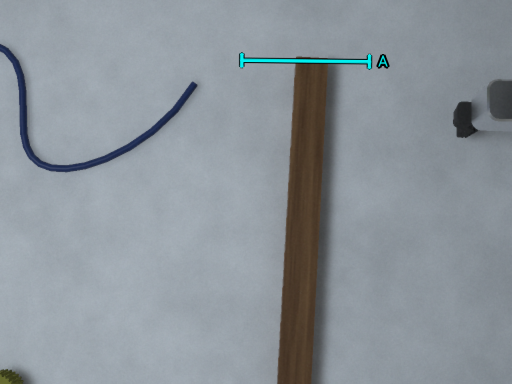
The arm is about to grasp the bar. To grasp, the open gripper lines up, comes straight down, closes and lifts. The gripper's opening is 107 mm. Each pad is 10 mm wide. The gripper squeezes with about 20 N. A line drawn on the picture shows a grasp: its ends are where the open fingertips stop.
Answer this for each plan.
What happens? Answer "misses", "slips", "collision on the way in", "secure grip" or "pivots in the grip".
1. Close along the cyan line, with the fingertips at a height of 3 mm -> secure grip
